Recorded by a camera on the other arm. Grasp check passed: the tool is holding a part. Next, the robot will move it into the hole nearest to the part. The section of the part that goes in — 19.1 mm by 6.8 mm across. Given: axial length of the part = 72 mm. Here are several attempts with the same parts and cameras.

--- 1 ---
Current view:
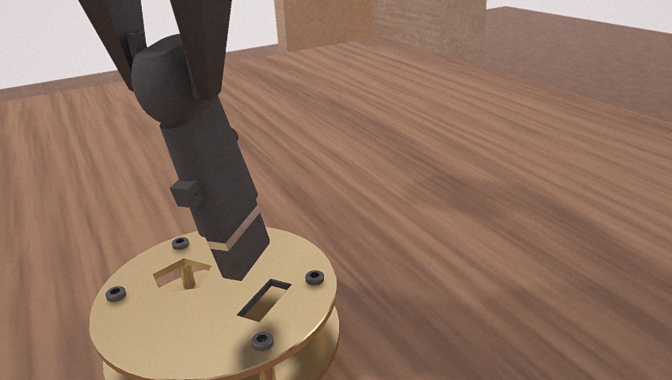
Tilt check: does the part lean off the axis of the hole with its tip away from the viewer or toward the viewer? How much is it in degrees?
away, 4°

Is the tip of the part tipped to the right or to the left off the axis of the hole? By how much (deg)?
right, 10°

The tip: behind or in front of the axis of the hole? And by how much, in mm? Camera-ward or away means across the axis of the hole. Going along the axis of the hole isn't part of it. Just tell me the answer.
behind, 1 mm

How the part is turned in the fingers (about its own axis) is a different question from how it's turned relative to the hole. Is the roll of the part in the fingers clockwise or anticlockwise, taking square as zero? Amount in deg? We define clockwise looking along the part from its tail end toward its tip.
0°

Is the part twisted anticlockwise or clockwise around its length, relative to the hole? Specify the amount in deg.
anticlockwise, 1°
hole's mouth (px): x=265, y=299
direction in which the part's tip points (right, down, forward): [0.20, 0.82, 0.54]
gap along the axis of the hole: 16 mm

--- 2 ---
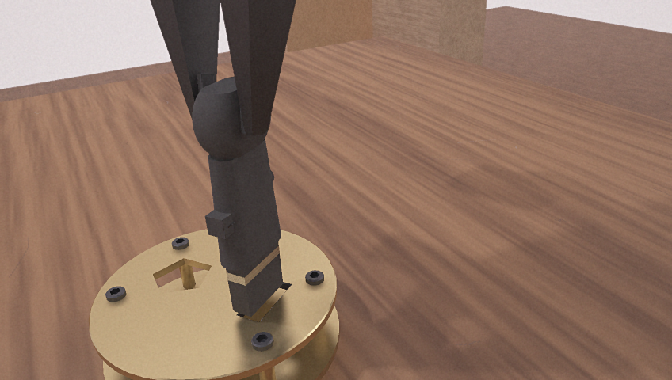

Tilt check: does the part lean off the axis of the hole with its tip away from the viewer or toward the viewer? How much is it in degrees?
0°

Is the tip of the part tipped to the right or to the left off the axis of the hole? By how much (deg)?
0°

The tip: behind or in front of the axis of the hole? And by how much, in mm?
in front, 1 mm

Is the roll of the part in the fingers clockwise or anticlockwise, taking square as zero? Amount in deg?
anticlockwise, 14°

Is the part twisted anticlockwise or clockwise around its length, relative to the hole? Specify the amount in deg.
clockwise, 2°
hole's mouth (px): x=265, y=299
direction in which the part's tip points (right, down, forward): [0.05, 0.88, 0.46]
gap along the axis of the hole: 2 mm
